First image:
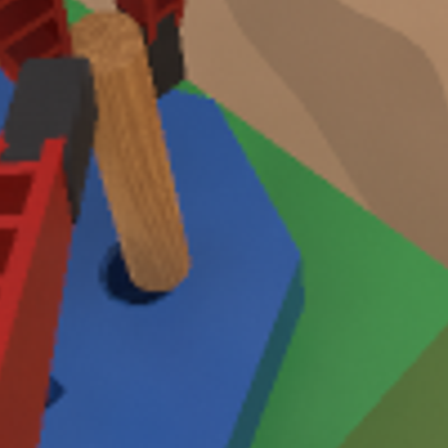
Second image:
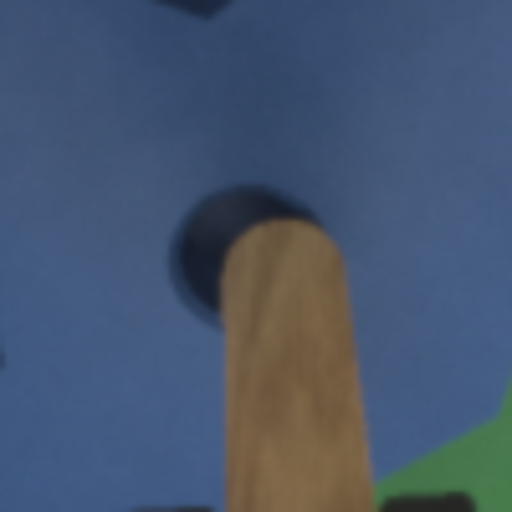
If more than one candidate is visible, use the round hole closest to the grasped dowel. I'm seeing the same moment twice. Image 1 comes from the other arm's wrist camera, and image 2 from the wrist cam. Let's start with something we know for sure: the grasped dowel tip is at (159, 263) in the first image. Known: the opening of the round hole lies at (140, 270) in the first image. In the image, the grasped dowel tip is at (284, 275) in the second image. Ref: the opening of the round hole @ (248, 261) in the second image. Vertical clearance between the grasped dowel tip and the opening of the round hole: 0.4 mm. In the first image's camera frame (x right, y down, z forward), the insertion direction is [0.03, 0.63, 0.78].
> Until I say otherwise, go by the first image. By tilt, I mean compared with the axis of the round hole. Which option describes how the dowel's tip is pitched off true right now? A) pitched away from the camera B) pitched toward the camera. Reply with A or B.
A
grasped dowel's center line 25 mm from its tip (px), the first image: (144, 204)
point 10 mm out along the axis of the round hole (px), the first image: (134, 245)
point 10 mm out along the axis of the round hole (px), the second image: (252, 299)
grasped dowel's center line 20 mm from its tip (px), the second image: (290, 362)
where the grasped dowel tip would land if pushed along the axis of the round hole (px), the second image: (284, 274)
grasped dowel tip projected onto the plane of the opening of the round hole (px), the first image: (159, 264)
